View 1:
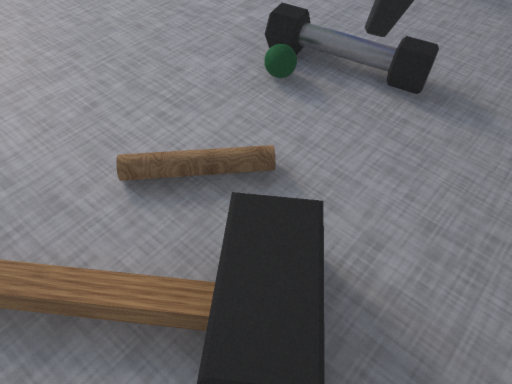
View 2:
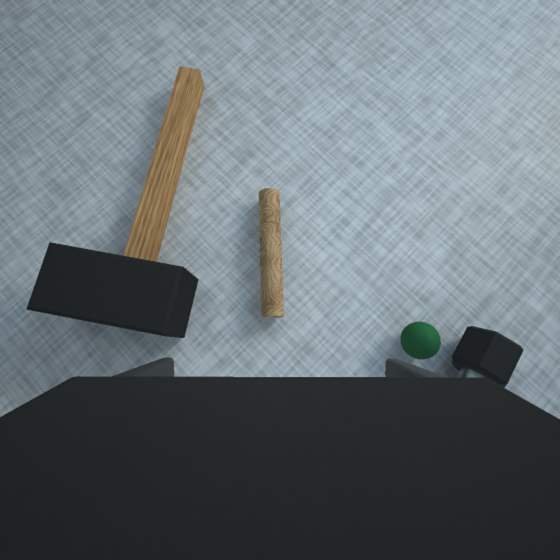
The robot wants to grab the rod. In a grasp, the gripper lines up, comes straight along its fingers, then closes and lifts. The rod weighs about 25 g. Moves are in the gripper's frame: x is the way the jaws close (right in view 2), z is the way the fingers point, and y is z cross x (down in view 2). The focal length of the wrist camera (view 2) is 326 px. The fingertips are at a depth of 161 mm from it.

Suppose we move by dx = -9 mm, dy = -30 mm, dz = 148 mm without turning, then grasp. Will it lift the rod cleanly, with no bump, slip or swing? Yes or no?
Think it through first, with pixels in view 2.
Open fingertips: (215, 284) and (326, 285)
Their height above the table: 9 mm
Way in: clear.
The fingers overlap it by 13 mm from their tips.
Width at the pads: 20 mm
Once gripped, the pads press on it head-on.
Weight: about 25 g
Center of mass: (270, 252)
The pads can hold that.
Answer: Yes

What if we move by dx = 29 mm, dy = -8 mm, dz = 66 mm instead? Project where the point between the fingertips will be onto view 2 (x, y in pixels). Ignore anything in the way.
(321, 325)

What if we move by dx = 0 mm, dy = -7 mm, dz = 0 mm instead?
(279, 354)

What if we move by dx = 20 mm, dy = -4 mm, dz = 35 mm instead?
(313, 342)

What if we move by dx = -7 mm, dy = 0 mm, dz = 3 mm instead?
(266, 366)

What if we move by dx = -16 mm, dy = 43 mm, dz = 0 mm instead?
(247, 452)

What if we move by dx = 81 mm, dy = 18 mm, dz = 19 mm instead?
(426, 389)

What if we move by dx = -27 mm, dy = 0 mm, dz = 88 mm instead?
(243, 330)

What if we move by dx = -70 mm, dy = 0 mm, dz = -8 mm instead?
(130, 373)
